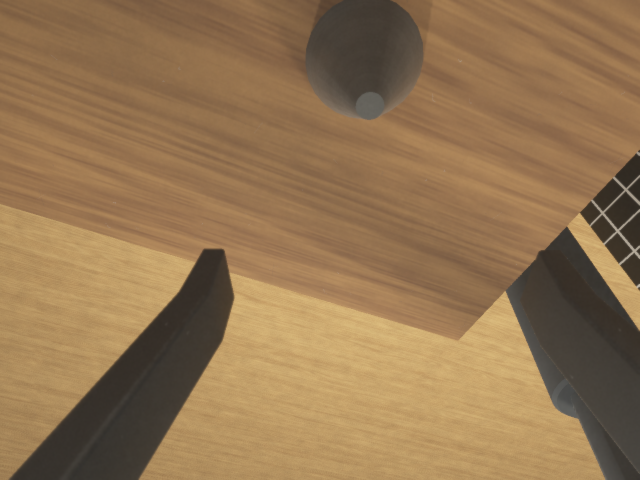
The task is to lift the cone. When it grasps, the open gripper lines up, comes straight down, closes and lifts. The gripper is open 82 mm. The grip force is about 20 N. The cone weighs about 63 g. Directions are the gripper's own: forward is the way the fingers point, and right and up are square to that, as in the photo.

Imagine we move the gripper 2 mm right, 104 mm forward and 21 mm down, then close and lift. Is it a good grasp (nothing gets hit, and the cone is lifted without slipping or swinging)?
No
